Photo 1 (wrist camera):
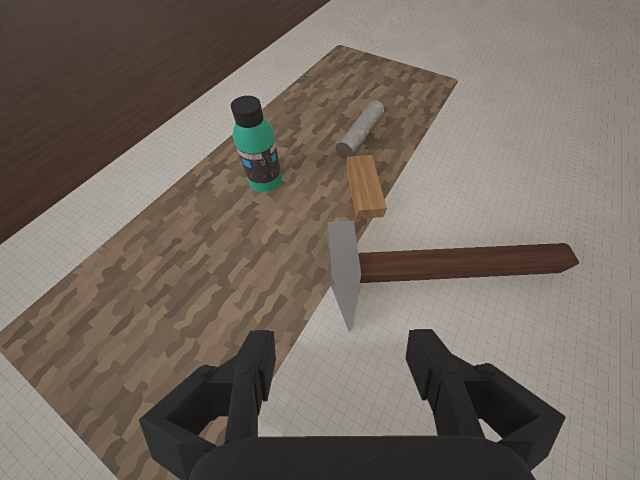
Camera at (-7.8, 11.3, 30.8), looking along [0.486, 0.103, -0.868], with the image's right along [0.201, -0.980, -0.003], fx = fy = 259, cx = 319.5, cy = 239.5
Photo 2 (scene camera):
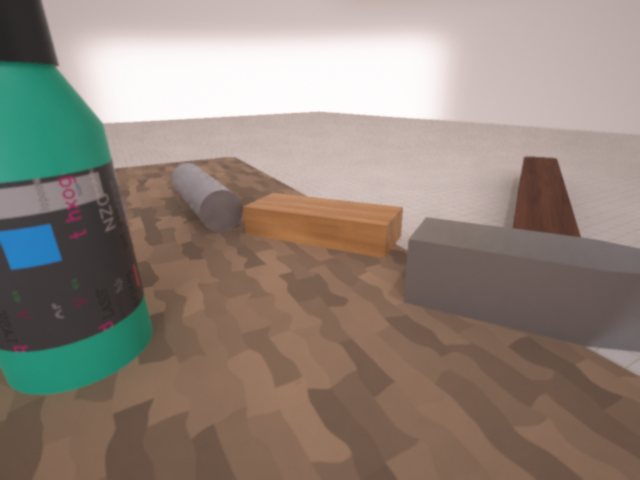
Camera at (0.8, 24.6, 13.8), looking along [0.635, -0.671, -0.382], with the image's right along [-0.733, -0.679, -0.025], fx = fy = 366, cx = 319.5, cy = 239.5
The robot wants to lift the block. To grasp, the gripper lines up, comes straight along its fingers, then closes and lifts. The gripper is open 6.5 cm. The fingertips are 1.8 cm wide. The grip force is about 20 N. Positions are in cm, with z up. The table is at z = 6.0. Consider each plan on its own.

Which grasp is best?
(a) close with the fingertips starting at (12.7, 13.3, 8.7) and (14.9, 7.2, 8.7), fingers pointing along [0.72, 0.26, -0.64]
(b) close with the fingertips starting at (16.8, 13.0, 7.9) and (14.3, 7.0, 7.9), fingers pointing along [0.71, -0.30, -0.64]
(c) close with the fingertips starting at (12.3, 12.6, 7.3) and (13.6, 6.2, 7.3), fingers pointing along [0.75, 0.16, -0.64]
(c)

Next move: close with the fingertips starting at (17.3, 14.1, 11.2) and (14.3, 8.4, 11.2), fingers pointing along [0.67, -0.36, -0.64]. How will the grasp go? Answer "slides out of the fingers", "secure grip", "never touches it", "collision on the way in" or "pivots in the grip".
never touches it

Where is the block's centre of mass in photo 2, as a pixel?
(321, 221)

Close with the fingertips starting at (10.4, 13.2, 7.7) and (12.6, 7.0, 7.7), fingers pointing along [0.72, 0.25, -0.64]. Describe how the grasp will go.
It's held firmly, and lifts cleanly.

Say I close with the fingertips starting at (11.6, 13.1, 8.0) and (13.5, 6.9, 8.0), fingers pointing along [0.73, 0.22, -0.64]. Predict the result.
It's held firmly, and lifts cleanly.

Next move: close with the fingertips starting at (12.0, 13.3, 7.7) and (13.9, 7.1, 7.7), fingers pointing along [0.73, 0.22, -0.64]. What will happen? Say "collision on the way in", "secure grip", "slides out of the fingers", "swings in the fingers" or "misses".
secure grip
